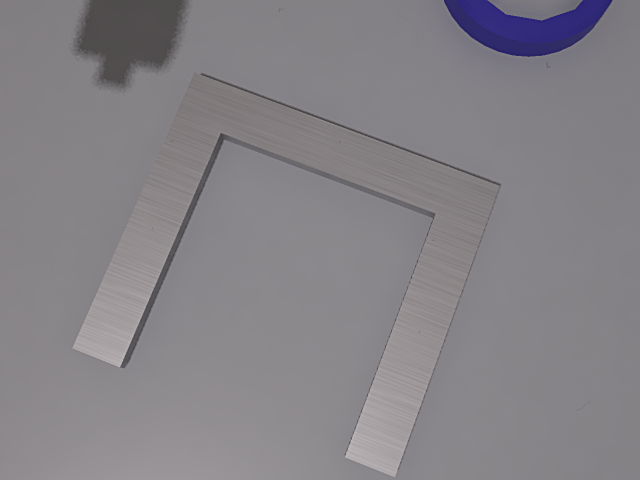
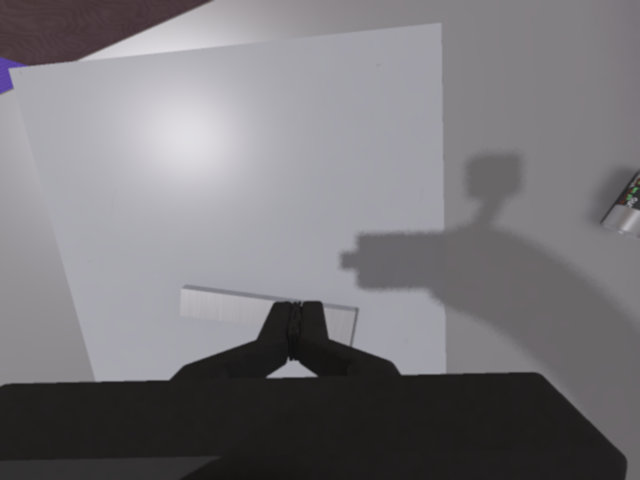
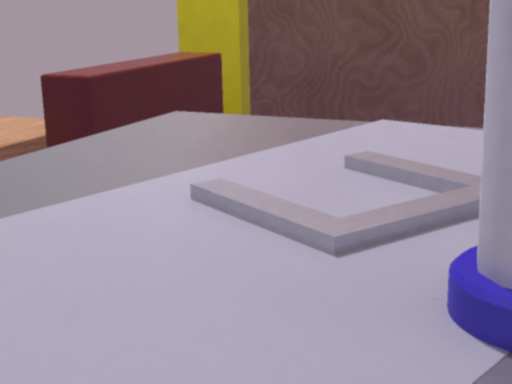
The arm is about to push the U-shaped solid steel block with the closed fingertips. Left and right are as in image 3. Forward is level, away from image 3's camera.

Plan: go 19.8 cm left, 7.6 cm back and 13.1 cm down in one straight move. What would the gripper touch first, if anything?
Nothing
